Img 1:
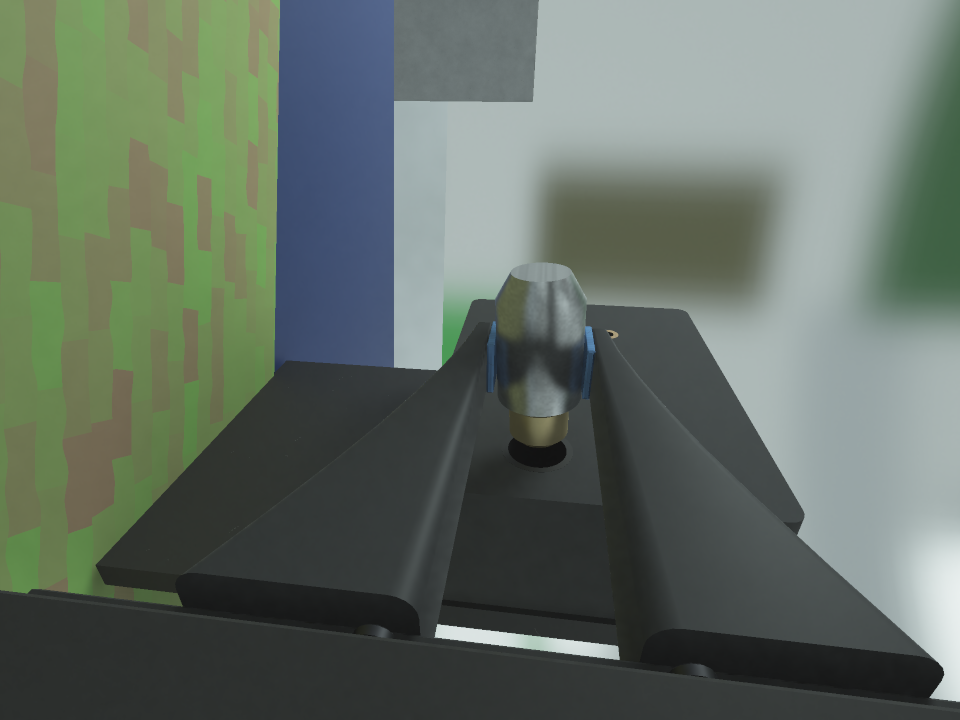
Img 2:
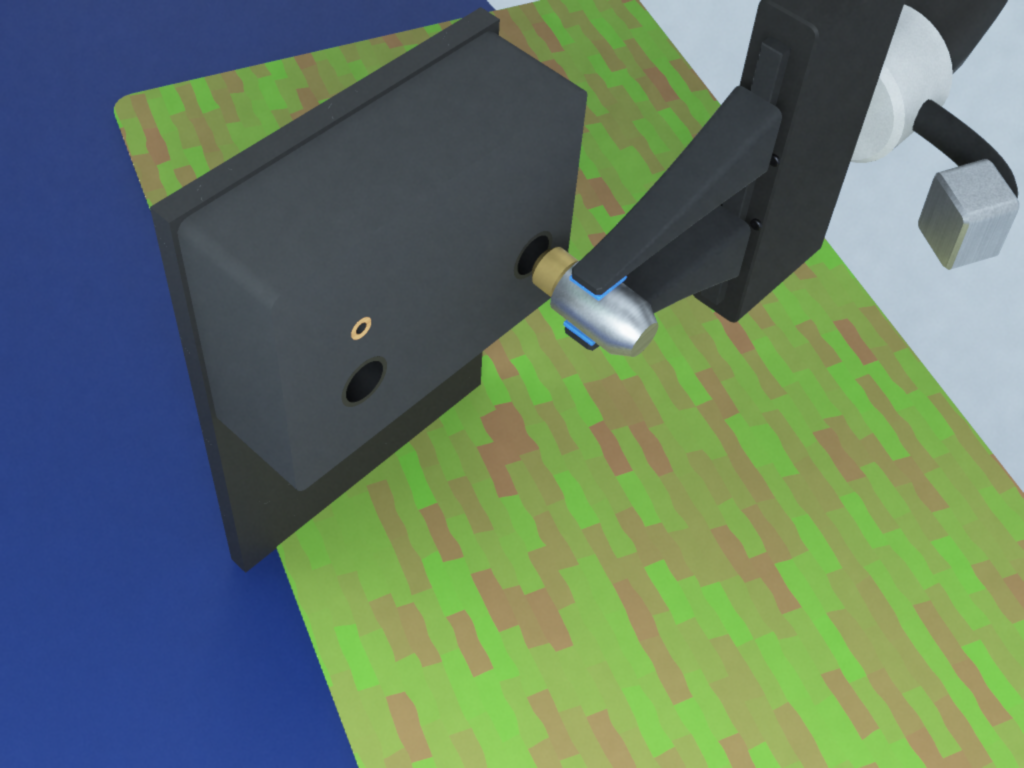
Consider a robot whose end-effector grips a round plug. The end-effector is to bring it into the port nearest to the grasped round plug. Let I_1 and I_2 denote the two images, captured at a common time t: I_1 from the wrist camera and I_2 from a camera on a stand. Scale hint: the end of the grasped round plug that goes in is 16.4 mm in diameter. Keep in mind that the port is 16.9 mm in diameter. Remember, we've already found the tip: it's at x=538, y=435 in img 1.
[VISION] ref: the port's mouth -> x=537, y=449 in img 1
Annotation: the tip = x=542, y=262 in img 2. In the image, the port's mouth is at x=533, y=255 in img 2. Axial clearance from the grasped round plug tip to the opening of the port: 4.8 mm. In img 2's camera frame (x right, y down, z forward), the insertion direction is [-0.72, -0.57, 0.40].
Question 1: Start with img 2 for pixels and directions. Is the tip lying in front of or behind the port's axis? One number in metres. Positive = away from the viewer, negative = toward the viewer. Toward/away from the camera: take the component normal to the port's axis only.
0.0000

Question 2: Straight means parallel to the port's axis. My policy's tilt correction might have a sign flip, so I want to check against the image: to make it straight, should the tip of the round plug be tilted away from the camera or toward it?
The tip should be tilted away from the camera.

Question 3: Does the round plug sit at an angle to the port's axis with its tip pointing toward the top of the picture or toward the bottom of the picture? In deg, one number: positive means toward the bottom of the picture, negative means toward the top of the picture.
-1.5
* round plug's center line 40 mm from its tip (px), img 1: x=540, y=304
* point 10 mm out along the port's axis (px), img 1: x=539, y=420
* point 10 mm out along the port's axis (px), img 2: x=553, y=269
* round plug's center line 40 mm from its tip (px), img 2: x=626, y=325
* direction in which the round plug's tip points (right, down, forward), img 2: [-0.72, -0.59, 0.36]
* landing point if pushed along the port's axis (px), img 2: x=533, y=255
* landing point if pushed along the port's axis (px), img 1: x=537, y=449
